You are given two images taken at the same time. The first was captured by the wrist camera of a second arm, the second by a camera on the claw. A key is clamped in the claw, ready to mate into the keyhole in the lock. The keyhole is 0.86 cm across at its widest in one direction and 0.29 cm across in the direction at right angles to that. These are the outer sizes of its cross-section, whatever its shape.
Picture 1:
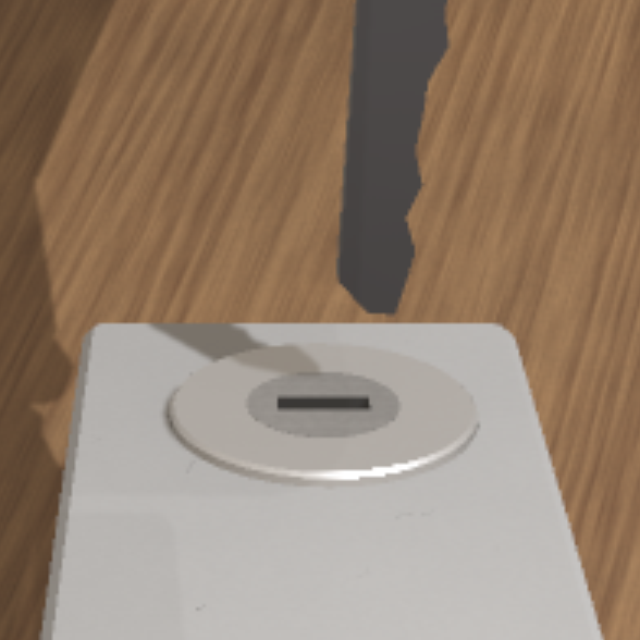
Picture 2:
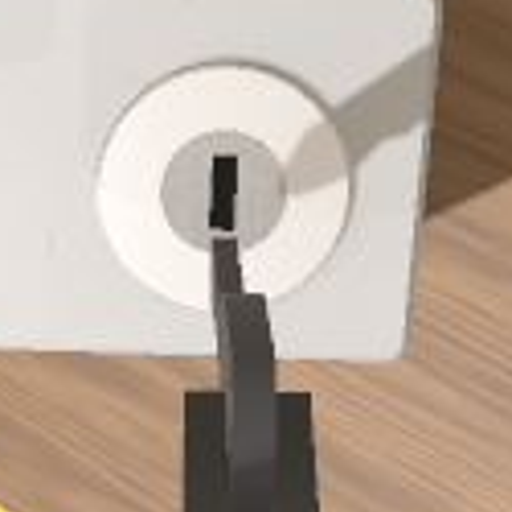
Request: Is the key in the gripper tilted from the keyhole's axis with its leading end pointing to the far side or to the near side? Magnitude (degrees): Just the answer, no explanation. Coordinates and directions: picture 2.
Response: 3° to the near side
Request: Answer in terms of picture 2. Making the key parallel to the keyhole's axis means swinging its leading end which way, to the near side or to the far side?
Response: Far side
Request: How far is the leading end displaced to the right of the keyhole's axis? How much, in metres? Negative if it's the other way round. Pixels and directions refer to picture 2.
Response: -0.001
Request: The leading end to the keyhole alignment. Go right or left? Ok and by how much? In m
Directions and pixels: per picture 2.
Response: 0.001 m right
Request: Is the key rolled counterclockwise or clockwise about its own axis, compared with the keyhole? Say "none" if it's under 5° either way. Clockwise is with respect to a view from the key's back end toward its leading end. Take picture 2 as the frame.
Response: none
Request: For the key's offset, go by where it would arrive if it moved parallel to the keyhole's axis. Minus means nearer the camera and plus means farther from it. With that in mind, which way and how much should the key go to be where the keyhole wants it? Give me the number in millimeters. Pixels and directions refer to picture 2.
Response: -5 mm
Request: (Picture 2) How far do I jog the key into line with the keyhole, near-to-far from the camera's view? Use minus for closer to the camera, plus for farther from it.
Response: -5 mm
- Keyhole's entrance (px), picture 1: (323, 404)
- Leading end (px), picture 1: (380, 308)
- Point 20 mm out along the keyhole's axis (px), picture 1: (327, 201)
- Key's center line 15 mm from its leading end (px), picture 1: (392, 151)
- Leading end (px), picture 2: (221, 263)
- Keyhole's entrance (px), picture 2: (223, 192)
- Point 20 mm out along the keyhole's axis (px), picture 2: (231, 248)
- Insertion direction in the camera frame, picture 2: [-0.01, -0.39, 0.92]
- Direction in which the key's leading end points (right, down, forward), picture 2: [-0.02, -0.43, 0.90]
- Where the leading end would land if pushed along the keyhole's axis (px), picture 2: (218, 235)
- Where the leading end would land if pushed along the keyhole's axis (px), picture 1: (377, 405)
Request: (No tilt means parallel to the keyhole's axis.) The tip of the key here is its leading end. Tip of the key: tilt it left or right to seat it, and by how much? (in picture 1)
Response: Right by 2°
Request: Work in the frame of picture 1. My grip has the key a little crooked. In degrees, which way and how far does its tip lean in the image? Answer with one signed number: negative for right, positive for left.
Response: 2°
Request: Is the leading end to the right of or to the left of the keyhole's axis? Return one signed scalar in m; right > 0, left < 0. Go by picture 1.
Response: 0.005
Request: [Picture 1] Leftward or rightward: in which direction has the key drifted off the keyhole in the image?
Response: Rightward
